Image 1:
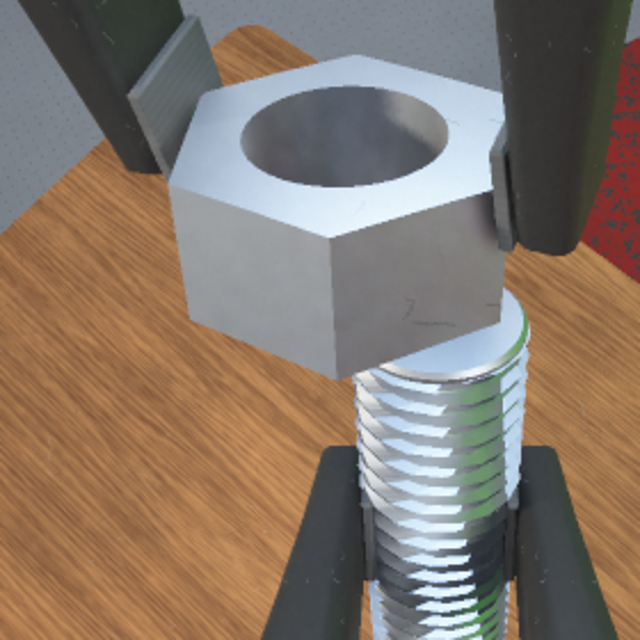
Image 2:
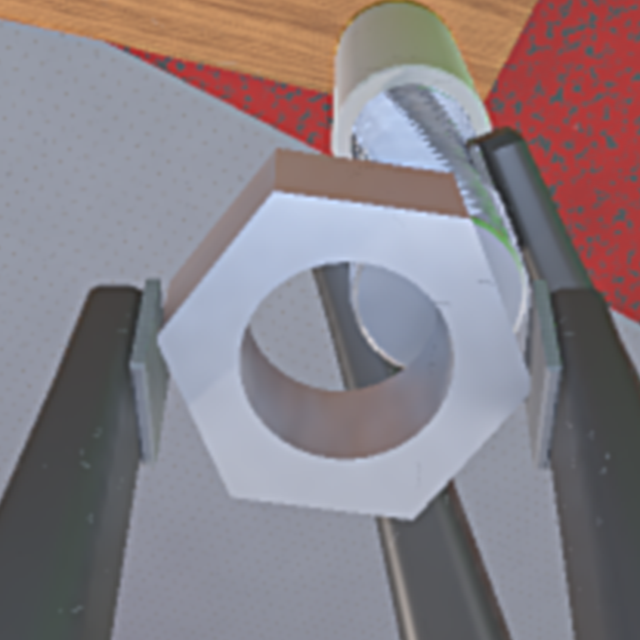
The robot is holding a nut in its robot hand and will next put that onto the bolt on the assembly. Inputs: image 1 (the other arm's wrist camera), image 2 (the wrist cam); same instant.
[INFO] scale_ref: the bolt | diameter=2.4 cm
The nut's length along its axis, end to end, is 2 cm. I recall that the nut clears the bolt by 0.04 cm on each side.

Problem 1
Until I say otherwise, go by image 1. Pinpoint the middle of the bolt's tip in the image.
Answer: x=439, y=317

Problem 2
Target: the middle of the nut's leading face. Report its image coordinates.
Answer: x=349, y=267

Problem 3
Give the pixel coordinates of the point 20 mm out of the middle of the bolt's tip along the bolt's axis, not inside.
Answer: x=439, y=185

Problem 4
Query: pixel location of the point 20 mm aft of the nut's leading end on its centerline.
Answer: x=344, y=135

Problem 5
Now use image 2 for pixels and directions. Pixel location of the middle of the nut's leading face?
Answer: x=342, y=302

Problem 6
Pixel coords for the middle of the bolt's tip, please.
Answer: x=440, y=296

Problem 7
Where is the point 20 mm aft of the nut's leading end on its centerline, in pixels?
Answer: x=346, y=362

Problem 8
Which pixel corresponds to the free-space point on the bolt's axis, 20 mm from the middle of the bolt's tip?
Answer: x=450, y=352

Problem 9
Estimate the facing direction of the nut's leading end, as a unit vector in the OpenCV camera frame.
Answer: [0.01, -0.39, 0.92]

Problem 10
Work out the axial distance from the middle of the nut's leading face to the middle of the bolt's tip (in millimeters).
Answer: 4.3 mm

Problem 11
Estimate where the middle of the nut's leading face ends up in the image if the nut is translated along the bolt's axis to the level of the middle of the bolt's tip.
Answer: x=342, y=291

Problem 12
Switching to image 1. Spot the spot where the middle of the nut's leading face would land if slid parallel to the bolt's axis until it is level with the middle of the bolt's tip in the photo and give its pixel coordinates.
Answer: x=350, y=293

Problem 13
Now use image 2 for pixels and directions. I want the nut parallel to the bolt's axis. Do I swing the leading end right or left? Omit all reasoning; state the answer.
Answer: right

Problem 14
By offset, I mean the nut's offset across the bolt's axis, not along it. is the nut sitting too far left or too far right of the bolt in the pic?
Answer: too far left

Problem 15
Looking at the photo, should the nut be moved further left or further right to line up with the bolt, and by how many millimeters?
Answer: Further right, 12.8 mm

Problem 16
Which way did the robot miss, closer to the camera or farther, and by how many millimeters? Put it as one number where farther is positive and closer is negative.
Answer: -1.8 mm

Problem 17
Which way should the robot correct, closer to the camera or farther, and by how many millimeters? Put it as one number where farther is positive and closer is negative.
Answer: +1.8 mm

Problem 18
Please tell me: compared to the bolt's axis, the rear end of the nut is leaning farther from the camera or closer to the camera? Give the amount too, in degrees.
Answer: farther, 1°

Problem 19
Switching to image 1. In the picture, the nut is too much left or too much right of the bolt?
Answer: Too much left

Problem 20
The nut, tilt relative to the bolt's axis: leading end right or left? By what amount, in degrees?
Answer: left, 1°
